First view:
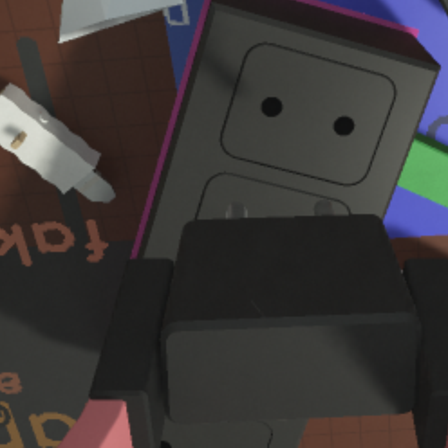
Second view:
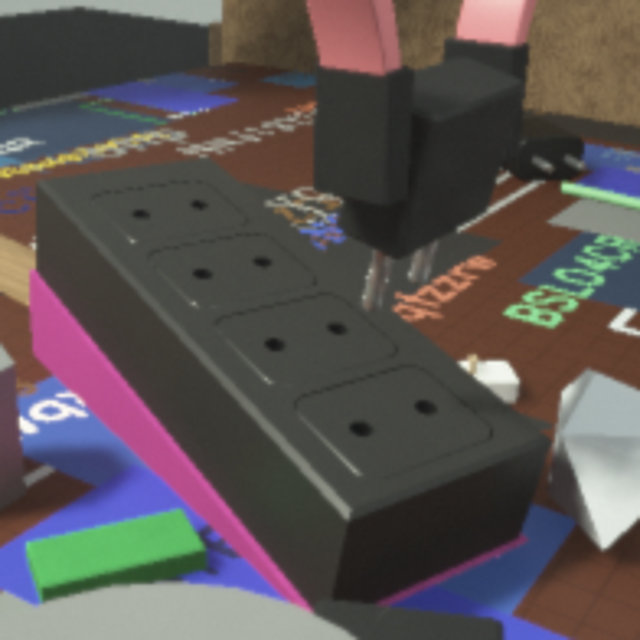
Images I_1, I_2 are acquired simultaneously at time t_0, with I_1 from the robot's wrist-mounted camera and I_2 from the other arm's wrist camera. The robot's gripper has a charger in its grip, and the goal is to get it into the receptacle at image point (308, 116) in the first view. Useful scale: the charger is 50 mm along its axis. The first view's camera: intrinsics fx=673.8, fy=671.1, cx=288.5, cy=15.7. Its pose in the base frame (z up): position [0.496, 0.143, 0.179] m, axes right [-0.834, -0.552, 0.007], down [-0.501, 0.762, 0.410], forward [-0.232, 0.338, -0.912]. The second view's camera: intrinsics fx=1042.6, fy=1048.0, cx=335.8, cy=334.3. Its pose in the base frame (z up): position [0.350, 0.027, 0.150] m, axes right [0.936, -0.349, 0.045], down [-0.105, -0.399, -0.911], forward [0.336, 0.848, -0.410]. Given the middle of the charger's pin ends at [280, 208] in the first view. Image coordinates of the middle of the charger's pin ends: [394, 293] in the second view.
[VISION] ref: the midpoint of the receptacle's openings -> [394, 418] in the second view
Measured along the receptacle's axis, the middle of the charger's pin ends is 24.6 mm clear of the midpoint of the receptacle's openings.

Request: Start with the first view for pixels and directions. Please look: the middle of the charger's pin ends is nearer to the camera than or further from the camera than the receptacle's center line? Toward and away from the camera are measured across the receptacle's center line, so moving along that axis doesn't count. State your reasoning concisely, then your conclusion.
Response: The first view: tip at [280, 208], receptacle at [308, 116]
The second view: tip at [394, 293], receptacle at [394, 418]
Let g be the gap along the axis, d the offset away from the first view's camera, and s the offset to the right in the first view
s ≈ -9.8 mm
In the first view it looks 18.1 mm out along the axis: 0.39 g + 0.92 d + 0.07 s = 18.1
In the second view it looks 27.2 mm out along the axis: 0.81 g + 0.19 d - 0.56 s = 27.2
Solving: g = 24.4 mm, d = 10.1 mm
Answer: Further
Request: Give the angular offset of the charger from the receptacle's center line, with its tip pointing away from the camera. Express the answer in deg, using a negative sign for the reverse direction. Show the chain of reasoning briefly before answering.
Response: If it were straight, the charger would be seen about 30° from end-on
It's seen about 28° from end-on
Its back end leans 30 - 28 = 2° nearer to the camera, so its tip points further from the camera
Answer: 2
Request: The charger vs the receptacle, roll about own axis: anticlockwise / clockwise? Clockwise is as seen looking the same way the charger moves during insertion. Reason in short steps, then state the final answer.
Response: Across its tip, its midline runs from [226, 210] to [333, 207]
Matched to the receptacle, that would run from [228, 195] to [330, 221]
So it's rolled about 18° anticlockwise
Answer: Anticlockwise
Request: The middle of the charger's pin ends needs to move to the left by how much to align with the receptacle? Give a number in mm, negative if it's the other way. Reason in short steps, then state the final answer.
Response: Tip at [280, 208], receptacle at [308, 116]
Gap along the axis ≈ 24.6 mm
Pushed straight in, it lands at [275, 158]
Its miss has a component of 39.0 px to the left
Scale that way ≈ 3.98 px/mm
Offset = 39.0 / 3.98 = 9.8 mm
Answer: -9.8
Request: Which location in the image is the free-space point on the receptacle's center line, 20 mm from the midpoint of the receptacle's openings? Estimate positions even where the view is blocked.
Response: [316, 151]
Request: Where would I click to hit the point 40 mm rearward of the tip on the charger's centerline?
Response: [289, 329]
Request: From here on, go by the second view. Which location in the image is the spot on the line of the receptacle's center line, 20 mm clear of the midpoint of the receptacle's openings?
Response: [411, 345]
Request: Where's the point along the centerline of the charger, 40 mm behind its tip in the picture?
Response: [438, 128]
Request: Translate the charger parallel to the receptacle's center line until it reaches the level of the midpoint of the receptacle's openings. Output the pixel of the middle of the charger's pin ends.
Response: [375, 381]
